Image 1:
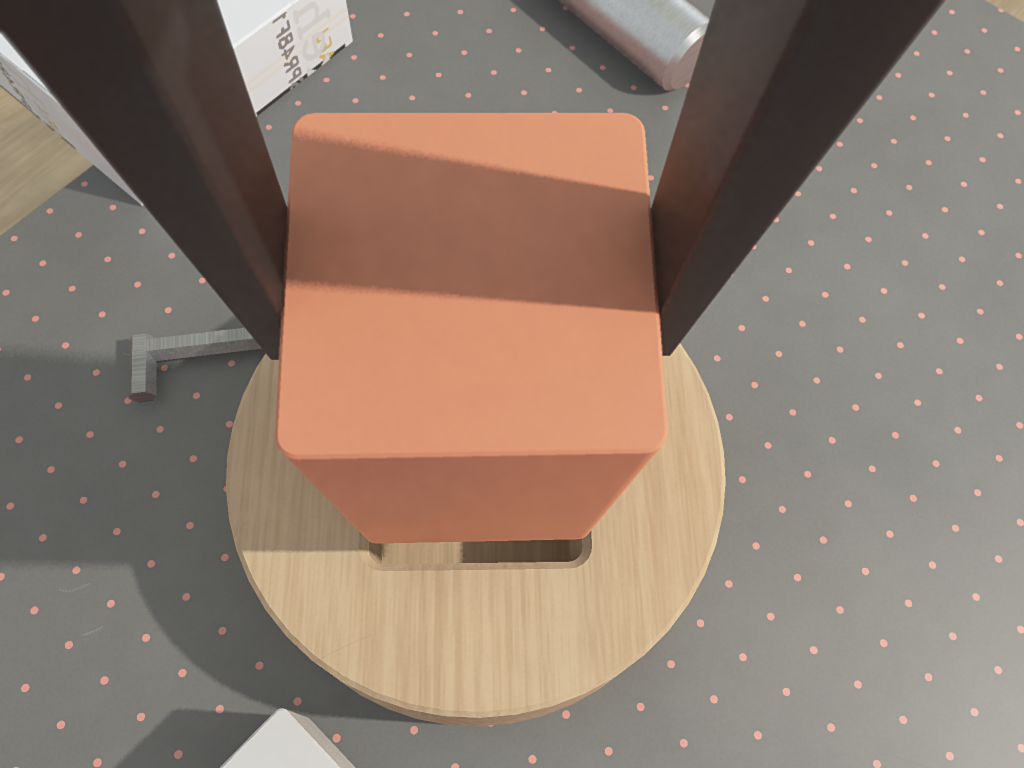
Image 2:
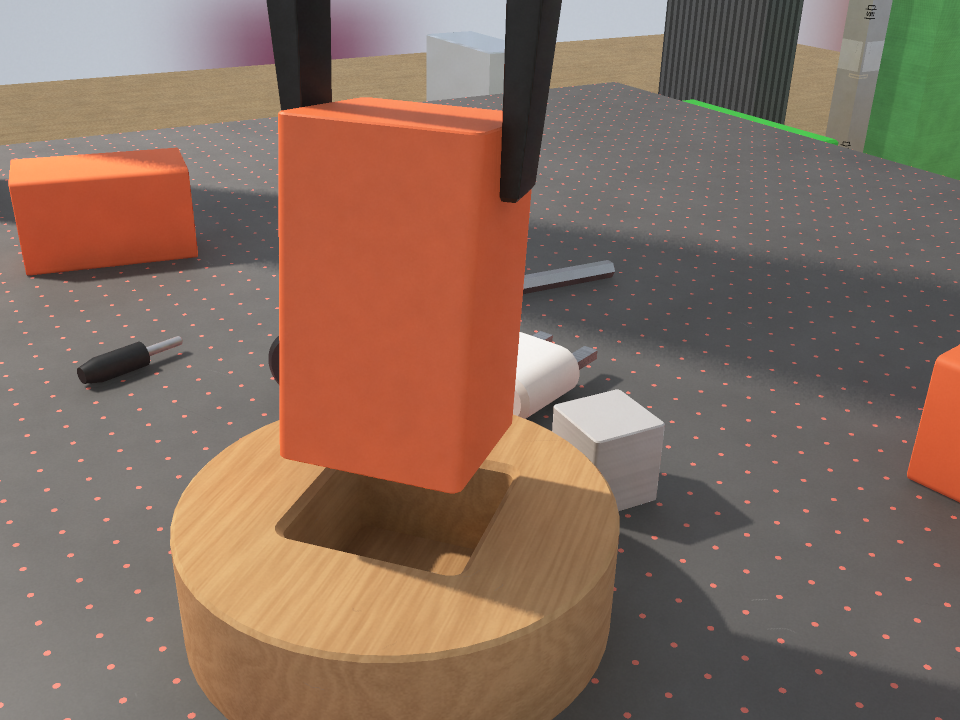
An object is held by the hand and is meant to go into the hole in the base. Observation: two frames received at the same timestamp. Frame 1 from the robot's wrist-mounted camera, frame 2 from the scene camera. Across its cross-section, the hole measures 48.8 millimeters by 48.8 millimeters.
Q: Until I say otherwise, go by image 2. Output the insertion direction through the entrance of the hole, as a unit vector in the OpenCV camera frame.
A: [-0.02, 0.89, 0.45]
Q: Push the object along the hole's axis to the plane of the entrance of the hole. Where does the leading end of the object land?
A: (403, 498)
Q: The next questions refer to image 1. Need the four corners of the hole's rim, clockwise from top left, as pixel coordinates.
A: (376, 365), (573, 364), (584, 559), (367, 562)
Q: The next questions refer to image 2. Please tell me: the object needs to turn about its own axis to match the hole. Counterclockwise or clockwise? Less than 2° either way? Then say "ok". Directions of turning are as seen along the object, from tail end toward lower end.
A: ok
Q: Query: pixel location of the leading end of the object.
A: (402, 438)
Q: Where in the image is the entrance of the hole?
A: (403, 498)
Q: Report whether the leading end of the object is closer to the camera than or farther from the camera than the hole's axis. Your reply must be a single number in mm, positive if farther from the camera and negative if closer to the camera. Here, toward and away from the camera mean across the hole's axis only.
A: 0.3
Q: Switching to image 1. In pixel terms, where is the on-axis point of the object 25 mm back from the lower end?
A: (475, 398)
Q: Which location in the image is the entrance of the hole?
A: (475, 458)
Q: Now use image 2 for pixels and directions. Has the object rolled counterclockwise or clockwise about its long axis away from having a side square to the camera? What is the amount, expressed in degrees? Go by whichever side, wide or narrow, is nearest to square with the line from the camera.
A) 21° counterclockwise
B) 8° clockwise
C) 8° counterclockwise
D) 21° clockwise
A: D
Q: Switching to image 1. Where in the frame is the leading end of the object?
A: (476, 430)
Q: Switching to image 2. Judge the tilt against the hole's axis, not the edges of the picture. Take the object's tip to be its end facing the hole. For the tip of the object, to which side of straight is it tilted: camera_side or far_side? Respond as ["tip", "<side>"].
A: ["tip", "camera_side"]
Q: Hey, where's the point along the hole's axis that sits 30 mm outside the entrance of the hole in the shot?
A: (401, 401)
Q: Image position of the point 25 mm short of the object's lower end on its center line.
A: (405, 348)
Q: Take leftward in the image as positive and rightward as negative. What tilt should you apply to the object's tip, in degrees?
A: -3°
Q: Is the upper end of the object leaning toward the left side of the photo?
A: No
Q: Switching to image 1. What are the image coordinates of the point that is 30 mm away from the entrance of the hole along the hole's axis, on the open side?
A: (475, 410)
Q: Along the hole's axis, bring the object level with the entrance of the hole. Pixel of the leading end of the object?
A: (476, 459)
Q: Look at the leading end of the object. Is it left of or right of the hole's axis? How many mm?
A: 0.2 mm right
